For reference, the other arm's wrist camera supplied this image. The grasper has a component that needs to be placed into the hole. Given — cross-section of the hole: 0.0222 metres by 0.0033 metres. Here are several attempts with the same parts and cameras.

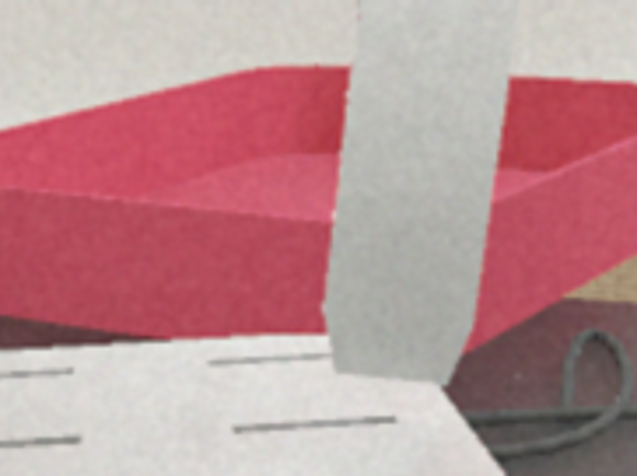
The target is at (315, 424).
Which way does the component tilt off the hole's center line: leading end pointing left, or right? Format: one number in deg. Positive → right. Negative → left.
-7
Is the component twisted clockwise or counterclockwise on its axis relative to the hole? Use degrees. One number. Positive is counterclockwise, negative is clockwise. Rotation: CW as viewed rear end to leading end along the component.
-5
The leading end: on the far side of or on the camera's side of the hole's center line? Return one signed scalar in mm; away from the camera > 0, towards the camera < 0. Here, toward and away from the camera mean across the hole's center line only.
+6.6
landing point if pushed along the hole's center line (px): (389, 408)

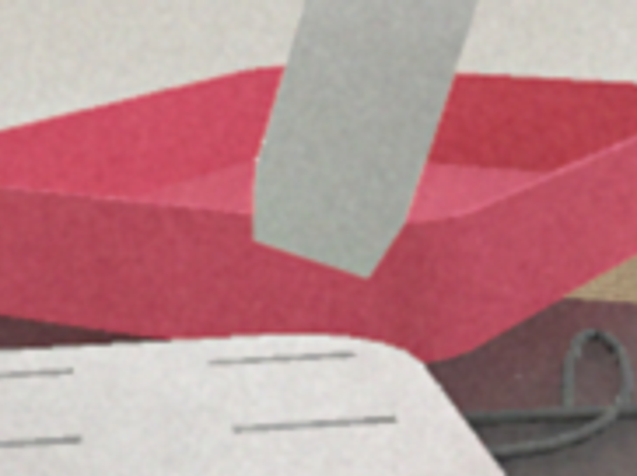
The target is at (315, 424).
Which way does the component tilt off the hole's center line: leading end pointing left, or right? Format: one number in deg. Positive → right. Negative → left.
-19
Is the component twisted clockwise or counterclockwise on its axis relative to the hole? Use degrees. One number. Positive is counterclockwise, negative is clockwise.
-7
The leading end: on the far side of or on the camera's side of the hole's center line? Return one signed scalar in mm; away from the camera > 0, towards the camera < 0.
+2.0
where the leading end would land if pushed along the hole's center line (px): (311, 419)

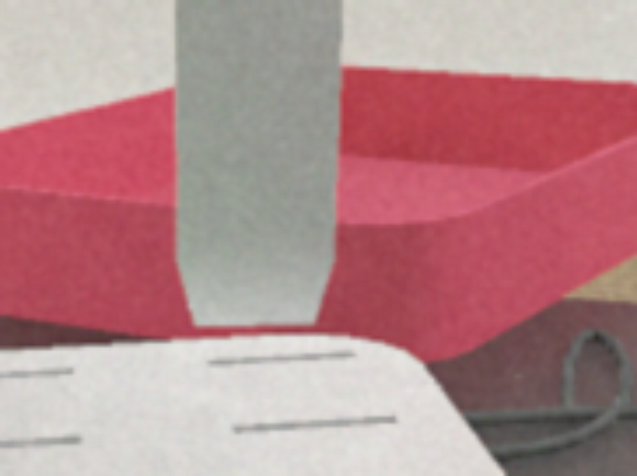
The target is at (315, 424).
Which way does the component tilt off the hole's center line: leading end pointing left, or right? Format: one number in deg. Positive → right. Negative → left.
-2
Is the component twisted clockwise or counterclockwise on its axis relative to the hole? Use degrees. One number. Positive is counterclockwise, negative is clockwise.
0
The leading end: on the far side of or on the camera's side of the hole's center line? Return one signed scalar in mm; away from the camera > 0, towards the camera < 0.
+0.6
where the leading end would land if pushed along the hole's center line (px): (257, 424)

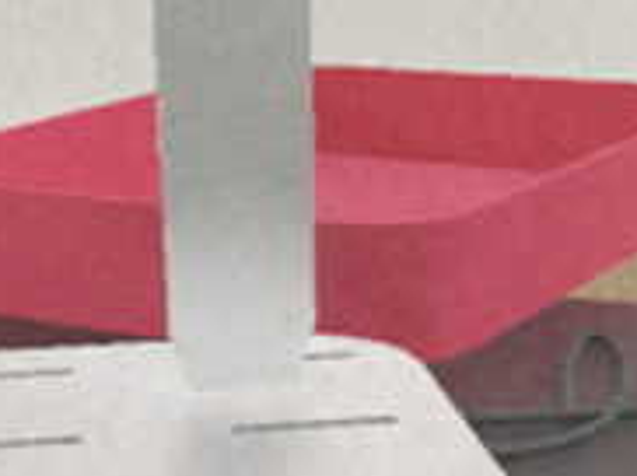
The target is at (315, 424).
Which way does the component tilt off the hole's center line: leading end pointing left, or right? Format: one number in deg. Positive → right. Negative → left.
0
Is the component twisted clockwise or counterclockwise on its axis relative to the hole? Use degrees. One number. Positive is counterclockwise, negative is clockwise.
+5
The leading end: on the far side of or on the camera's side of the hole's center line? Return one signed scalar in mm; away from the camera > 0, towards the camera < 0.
+13.3
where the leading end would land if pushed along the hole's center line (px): (244, 395)

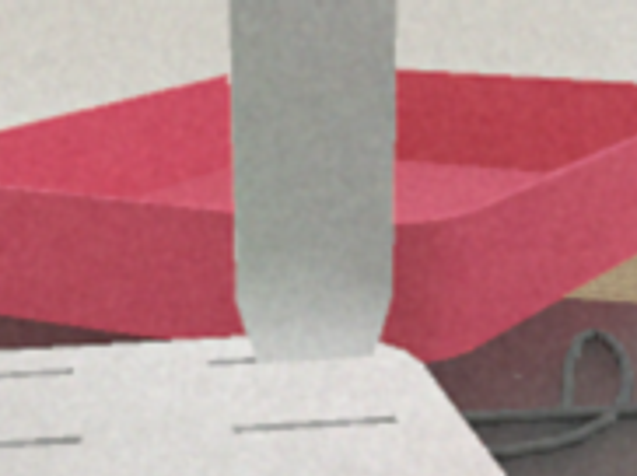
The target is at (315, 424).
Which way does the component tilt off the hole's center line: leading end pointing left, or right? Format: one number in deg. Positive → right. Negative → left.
0
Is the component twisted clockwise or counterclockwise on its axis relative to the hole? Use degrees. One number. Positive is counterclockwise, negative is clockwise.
0
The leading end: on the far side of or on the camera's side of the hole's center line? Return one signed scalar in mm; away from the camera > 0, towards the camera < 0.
0.0
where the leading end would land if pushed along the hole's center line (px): (315, 424)

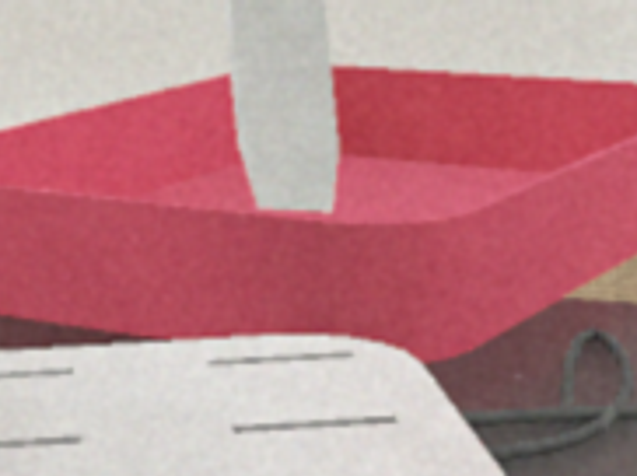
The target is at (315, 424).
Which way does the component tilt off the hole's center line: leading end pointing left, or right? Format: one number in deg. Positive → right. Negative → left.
+5
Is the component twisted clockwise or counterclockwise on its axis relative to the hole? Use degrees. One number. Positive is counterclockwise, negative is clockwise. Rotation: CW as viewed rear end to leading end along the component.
+44
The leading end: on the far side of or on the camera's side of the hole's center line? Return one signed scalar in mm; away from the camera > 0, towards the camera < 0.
+16.2
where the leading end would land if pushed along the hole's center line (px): (298, 388)

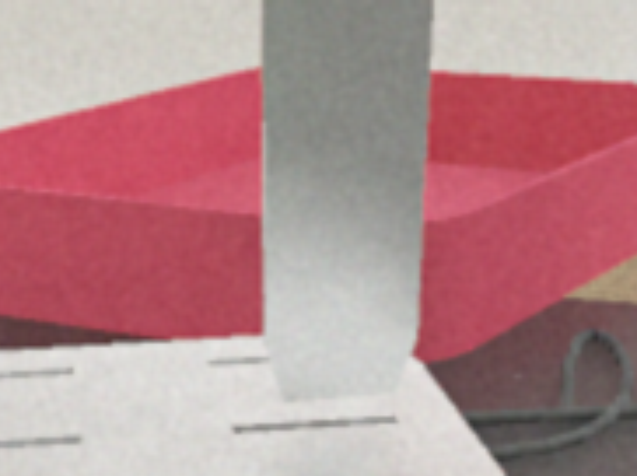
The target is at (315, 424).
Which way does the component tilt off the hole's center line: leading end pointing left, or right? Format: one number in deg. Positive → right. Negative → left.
-1
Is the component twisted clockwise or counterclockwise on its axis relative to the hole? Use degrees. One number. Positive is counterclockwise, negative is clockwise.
+1
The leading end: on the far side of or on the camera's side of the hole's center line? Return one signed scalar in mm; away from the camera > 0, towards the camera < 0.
+2.2
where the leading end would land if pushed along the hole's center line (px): (339, 418)
